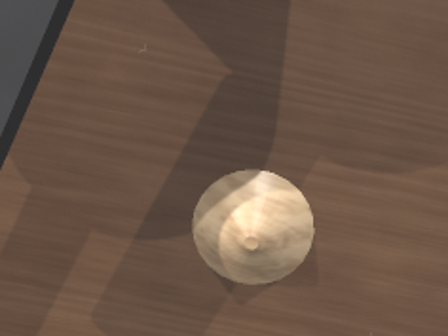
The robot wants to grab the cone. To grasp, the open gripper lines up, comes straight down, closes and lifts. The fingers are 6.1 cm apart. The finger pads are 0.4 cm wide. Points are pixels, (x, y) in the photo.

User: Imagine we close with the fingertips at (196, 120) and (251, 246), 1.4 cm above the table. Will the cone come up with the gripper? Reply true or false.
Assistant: false
